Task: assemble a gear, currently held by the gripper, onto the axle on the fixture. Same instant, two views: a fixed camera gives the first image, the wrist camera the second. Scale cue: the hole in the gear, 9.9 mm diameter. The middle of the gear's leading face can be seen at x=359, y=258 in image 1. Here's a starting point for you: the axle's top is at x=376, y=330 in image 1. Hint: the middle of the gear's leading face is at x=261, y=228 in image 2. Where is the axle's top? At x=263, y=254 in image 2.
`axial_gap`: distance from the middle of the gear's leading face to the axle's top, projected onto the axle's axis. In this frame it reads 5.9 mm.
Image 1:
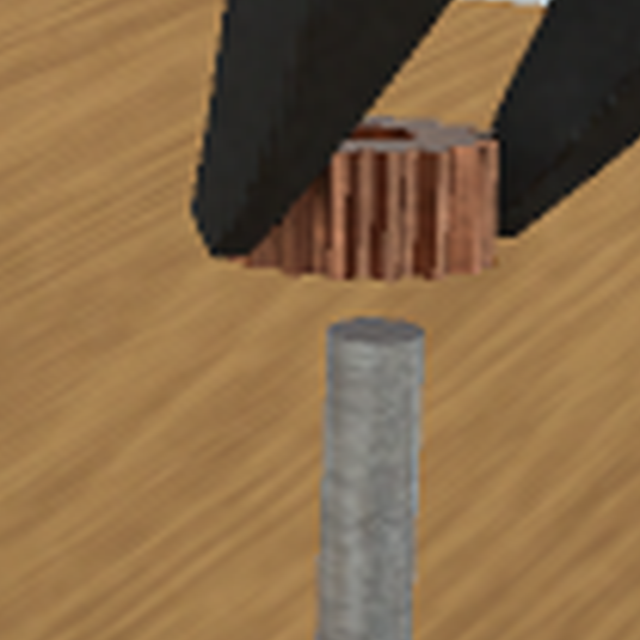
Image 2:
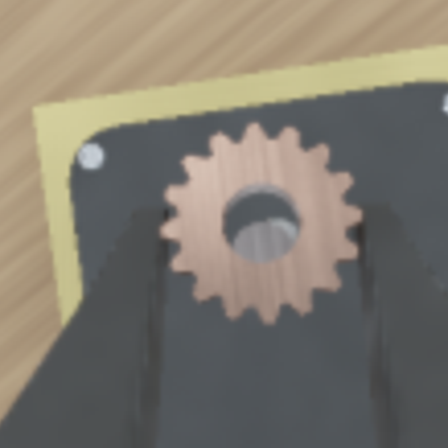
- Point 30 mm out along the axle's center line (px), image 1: x=390, y=6
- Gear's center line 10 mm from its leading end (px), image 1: x=363, y=149
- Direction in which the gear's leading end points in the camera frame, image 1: [-0.03, 0.97, 0.23]
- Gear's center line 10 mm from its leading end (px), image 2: x=261, y=223
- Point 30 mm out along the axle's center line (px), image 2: x=251, y=263
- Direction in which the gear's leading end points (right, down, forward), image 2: [0.08, 0.06, 1.00]
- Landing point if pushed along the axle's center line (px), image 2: x=263, y=228
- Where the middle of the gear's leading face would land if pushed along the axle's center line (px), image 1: x=356, y=321
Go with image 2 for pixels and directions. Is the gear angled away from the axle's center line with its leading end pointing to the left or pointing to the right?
Left
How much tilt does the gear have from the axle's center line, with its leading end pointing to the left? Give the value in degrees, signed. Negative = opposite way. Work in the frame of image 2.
2
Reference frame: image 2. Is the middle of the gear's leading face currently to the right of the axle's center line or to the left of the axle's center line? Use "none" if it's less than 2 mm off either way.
none
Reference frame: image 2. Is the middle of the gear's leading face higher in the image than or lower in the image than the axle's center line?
Higher
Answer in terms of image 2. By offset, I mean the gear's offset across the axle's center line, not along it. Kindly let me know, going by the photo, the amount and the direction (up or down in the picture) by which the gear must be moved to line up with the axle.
Down, 4 mm
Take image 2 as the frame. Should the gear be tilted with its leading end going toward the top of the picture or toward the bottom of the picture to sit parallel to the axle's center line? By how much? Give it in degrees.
5 degrees up
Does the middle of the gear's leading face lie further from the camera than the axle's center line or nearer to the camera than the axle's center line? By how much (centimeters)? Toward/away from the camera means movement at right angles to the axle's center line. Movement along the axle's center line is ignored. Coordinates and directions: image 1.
0.3 cm further
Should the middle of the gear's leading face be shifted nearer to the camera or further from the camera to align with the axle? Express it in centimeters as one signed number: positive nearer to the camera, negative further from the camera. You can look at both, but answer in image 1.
0.3
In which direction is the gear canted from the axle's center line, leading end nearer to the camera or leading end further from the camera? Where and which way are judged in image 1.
Nearer
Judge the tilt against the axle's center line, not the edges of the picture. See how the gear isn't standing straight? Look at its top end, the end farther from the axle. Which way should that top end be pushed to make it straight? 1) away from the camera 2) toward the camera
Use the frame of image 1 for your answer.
2
